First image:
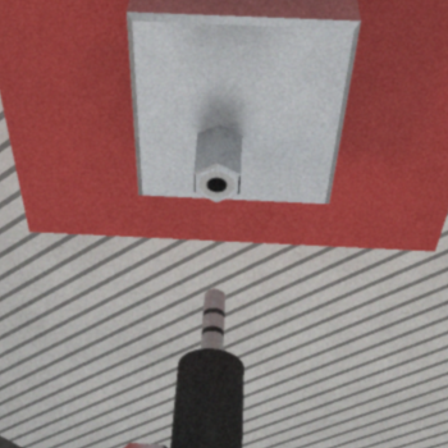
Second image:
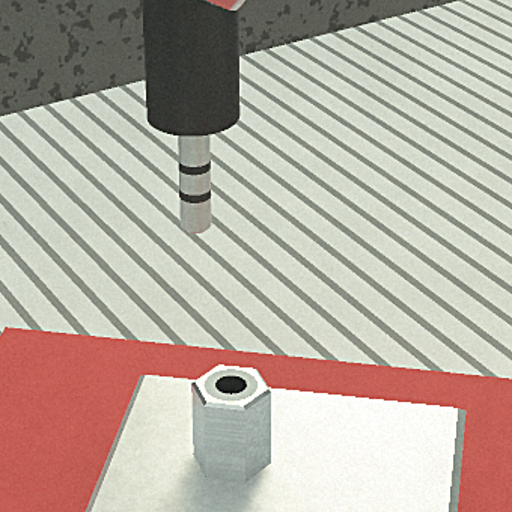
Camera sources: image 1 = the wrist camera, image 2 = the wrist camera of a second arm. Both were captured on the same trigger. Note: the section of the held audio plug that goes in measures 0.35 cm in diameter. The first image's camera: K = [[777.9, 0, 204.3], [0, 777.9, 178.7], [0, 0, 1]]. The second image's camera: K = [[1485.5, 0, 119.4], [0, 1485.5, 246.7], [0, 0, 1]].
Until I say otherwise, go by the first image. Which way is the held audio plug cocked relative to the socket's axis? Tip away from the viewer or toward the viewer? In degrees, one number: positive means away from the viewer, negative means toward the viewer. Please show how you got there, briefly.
Tip at (215, 293)
20 mm back along its center line: (208, 403)
If it were straight, that would be at (208, 403)
The difference has a component of 0.0 px away from the viewer
At about 3.64 px/mm, that's 0.0 / 3.64 = 0.0 mm
Its tail end leans asin(0.0 / 20) = 0° that way
Final answer: 0

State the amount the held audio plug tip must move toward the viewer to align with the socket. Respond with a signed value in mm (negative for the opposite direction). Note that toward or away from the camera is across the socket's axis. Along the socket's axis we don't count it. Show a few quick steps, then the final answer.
The first image: tip at (215, 293), socket at (216, 184)
The second image: tip at (196, 228), socket at (231, 385)
Let g be the gap along the axis, d the offset away from the first image's camera, and s the offset to the right in the first image
s ≈ 0.8 mm
In the first image it looks 17.7 mm out along the axis: 0.69 g + 0.72 d = 17.7
In the second image it looks -3.7 mm across the axis (right is positive): -0.98 d - 0.21 s = -3.7
Solving: g = 21.9 mm, d = 3.6 mm
Final answer: +3.6

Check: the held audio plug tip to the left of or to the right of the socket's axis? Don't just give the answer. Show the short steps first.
Tip at (215, 293), socket at (216, 184)
Gap along the axis ≈ 21.8 mm
Pushed straight in, it lands at (220, 199)
Its miss has a component of 4.3 px to the right
Scale that way ≈ 5.5 px/mm
Offset = 4.3 / 5.5 = 0.8 mm
Final answer: Right
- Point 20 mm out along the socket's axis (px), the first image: (211, 270)
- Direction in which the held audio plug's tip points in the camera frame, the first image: [0.05, -0.69, 0.72]
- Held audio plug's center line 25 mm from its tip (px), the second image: (190, 20)
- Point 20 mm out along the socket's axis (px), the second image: (229, 241)
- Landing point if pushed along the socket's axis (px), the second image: (200, 385)
